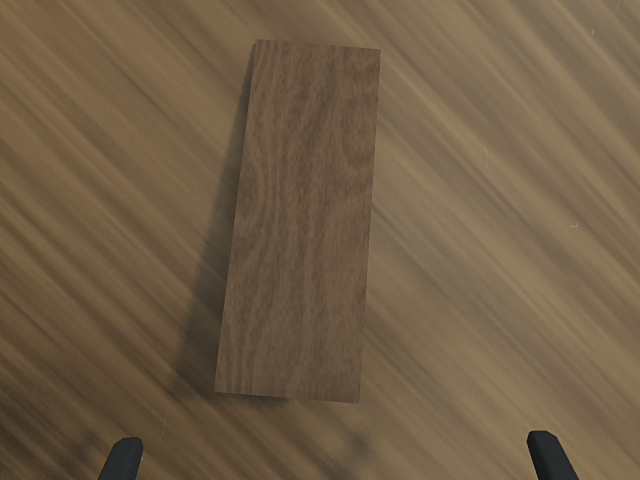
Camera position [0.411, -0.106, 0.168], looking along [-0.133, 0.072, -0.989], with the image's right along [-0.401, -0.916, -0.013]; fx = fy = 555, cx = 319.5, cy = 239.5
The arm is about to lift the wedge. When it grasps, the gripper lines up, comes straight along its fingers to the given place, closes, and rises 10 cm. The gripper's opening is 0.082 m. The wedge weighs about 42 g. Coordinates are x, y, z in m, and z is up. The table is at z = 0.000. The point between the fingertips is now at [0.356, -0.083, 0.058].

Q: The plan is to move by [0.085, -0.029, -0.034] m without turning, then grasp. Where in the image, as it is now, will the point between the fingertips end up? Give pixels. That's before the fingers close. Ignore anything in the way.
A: [302, 37]

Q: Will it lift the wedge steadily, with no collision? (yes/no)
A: no

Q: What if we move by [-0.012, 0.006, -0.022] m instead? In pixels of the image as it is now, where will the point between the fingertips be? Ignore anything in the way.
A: [331, 443]

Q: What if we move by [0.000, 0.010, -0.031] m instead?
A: [297, 394]
